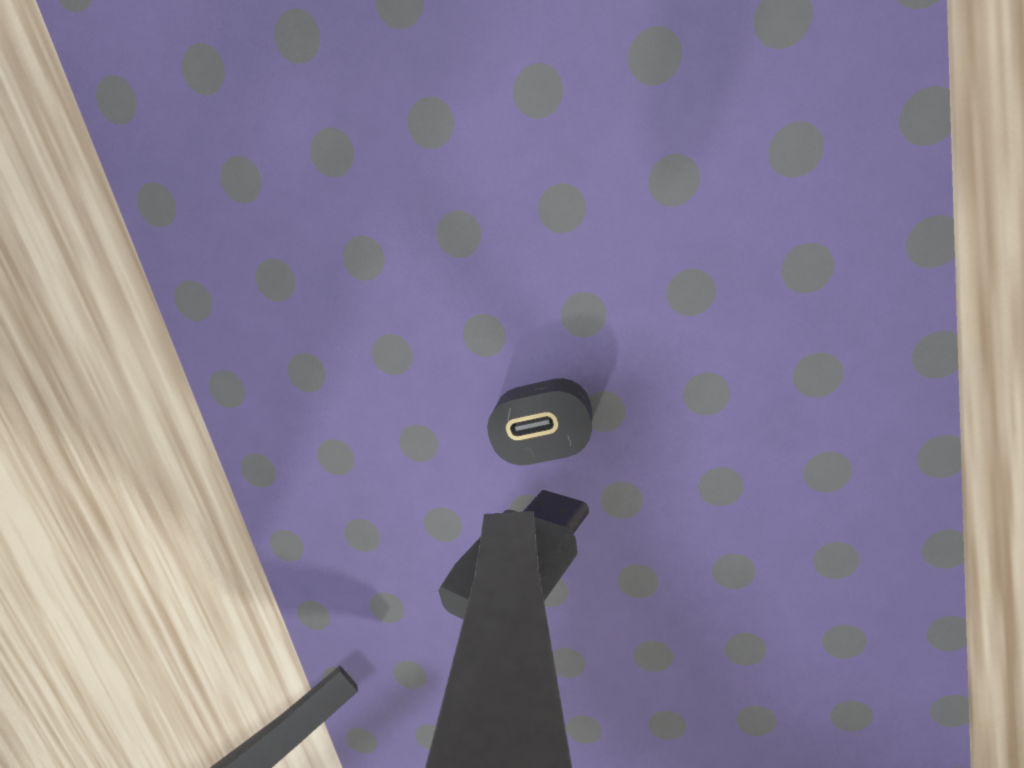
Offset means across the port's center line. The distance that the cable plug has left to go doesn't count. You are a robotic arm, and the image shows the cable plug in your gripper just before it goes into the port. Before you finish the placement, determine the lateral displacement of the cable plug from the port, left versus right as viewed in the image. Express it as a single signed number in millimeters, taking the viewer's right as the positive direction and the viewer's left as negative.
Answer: +12.5 mm
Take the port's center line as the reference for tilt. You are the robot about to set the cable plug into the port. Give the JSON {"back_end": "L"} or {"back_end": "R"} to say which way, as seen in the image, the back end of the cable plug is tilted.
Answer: {"back_end": "L"}
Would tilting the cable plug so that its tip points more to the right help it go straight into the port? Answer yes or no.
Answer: no
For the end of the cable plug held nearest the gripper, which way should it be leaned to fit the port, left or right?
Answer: right
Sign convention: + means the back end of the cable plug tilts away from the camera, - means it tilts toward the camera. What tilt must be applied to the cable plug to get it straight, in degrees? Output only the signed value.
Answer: -18
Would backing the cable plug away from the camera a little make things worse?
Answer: Yes
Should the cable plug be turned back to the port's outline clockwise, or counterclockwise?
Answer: counterclockwise
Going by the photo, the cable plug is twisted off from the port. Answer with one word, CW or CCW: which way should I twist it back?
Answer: CCW
